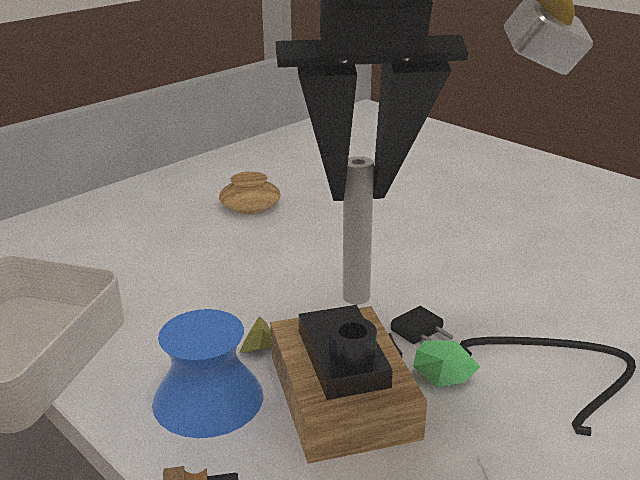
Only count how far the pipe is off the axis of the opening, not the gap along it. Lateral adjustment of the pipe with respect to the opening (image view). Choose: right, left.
Left
